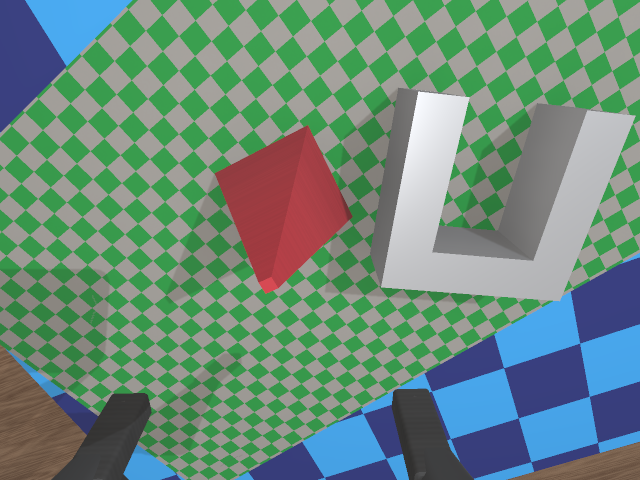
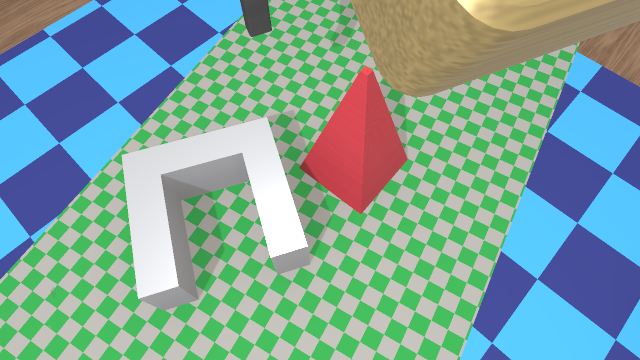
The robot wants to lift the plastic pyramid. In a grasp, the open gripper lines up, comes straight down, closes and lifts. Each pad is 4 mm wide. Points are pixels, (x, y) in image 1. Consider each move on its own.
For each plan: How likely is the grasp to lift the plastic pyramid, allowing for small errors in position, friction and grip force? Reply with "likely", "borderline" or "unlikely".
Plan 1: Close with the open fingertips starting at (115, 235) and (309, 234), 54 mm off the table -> borderline
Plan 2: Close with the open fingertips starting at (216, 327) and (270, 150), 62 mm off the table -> unlikely
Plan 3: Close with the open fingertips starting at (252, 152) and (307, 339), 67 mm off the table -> likely
